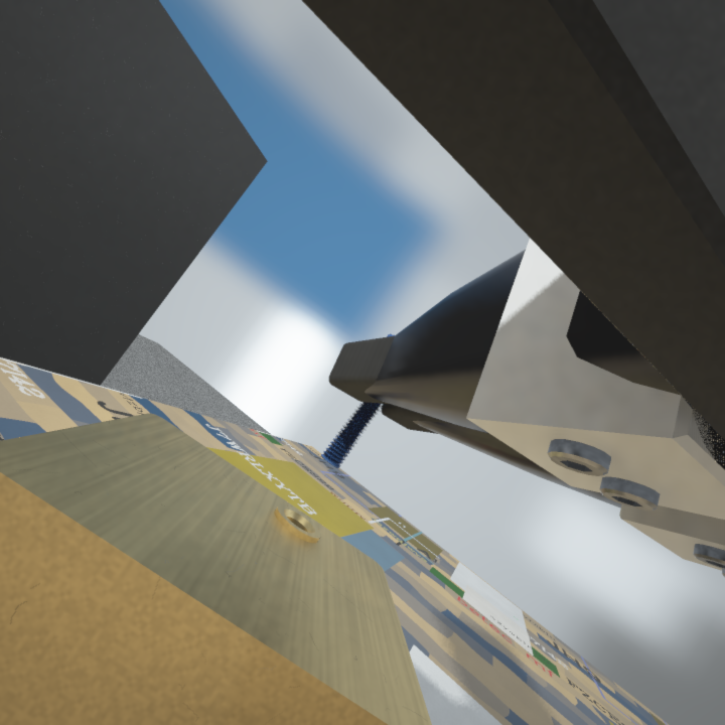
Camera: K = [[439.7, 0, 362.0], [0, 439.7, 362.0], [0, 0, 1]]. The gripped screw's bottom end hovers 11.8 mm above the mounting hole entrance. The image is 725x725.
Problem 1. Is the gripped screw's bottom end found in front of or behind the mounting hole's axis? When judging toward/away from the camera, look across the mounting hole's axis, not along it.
Behind
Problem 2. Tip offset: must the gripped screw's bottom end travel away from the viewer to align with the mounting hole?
No
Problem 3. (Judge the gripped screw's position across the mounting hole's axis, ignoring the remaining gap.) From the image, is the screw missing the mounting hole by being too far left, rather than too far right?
Yes
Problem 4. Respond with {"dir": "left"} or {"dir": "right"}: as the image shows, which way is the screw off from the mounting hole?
{"dir": "left"}
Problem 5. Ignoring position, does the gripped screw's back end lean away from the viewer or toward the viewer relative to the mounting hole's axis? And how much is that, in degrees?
Away, 1.2 degrees
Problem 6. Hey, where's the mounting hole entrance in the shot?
(299, 520)
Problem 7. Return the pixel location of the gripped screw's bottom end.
(329, 462)
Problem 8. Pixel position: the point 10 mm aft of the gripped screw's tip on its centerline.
(357, 423)
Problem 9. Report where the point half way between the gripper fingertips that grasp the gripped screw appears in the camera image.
(379, 387)
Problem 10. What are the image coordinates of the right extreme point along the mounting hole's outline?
(310, 528)
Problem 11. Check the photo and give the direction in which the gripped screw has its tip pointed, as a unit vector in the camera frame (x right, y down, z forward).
[-0.59, 0.80, -0.10]
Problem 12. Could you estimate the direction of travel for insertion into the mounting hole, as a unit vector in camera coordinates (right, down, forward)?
[-0.57, 0.82, -0.08]
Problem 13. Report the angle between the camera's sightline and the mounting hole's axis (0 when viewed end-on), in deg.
74.1 degrees
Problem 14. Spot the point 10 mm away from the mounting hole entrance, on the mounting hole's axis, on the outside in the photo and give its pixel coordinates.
(328, 477)
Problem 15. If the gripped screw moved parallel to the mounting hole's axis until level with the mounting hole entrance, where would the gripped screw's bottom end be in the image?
(297, 509)
